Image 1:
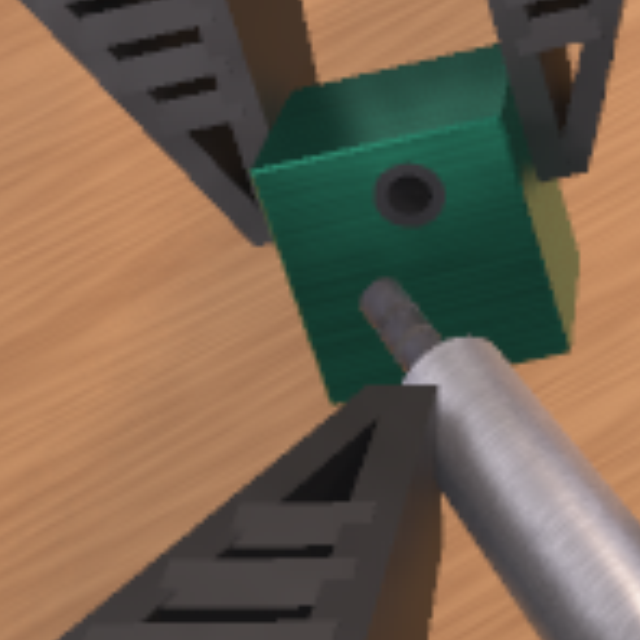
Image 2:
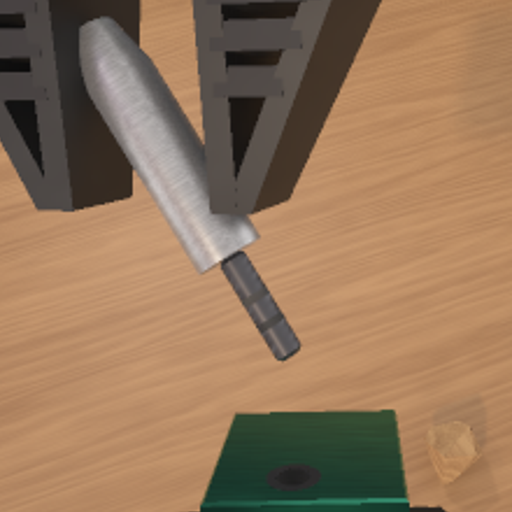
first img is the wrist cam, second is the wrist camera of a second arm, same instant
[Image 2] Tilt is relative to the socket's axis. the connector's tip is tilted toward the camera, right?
yes
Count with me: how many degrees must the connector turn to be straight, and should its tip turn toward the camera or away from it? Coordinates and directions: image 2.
12 degrees, away from the camera.
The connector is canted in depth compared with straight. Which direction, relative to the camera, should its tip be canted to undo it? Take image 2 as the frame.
Away from the camera
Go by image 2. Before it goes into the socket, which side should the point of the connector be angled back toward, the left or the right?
It should be angled back toward the left.
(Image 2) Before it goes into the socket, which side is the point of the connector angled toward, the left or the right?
It's angled toward the right.
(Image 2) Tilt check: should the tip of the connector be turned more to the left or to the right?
left
